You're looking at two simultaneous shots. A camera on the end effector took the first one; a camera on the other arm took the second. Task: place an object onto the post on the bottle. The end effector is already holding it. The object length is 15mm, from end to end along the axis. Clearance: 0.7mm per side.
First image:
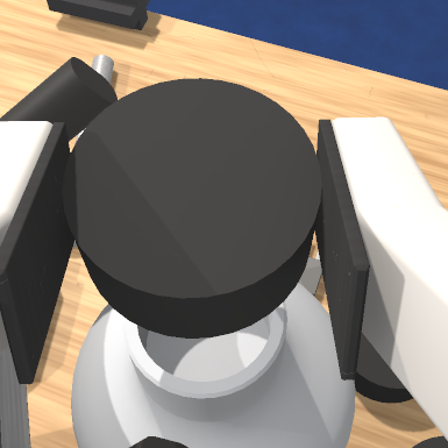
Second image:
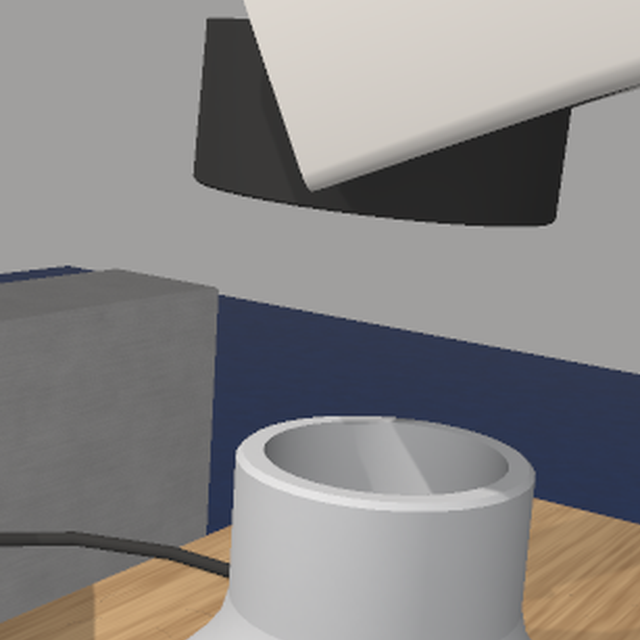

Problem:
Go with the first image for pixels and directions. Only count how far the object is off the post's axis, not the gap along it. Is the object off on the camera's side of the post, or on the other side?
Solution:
the other side
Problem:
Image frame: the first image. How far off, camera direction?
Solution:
3.1 mm too far from the camera.
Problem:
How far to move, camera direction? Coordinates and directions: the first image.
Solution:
3.1 mm toward the camera.
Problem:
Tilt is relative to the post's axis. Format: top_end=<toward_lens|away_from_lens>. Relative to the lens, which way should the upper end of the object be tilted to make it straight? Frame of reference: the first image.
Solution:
top_end=away_from_lens
